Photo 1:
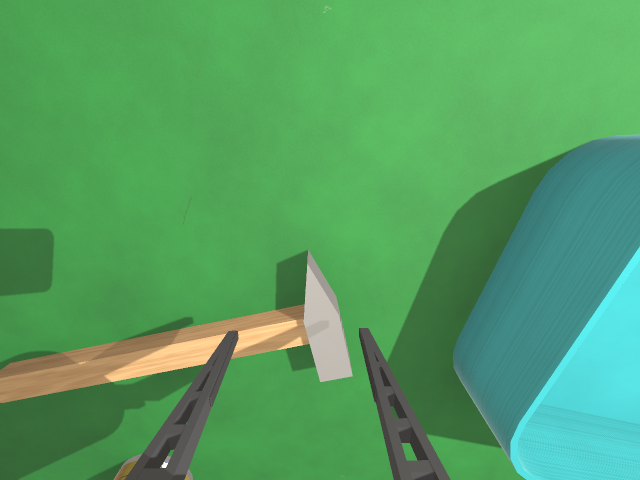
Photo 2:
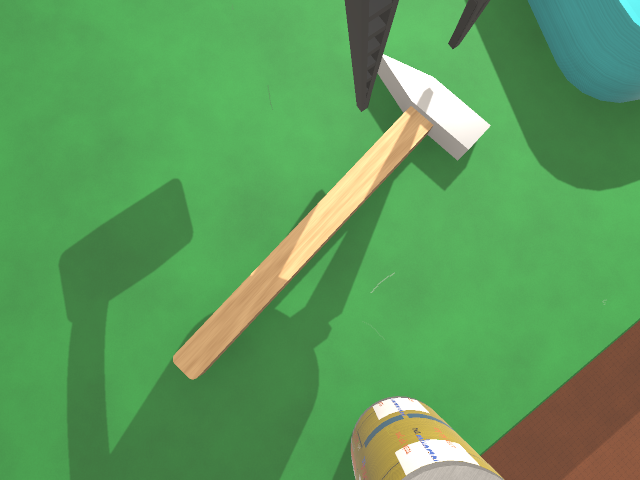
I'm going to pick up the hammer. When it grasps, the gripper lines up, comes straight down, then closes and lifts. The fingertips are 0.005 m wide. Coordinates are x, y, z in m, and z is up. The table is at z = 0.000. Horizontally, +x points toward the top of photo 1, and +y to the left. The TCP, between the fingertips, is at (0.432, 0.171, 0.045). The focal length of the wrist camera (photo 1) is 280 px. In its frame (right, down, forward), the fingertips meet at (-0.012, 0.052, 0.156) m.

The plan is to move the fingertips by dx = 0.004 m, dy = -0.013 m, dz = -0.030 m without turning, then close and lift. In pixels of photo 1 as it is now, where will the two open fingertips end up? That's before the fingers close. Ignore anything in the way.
(269, 299) and (371, 297)

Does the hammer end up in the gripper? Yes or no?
Yes

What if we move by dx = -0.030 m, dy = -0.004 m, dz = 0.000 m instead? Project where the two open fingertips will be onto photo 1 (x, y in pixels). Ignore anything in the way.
(250, 377) and (363, 374)

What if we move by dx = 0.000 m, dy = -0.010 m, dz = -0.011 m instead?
(259, 322) and (372, 320)

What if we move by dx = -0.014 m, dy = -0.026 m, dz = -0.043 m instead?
(292, 311) and (384, 309)

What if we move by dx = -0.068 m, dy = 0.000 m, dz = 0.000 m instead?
(248, 423) and (354, 420)

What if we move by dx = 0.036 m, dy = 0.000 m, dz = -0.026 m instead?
(243, 256) and (355, 254)

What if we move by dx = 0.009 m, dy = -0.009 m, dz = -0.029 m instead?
(263, 293) and (366, 291)

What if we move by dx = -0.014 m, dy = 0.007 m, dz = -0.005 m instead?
(231, 349) and (345, 346)

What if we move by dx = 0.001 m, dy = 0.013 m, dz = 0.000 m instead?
(215, 333) and (336, 330)
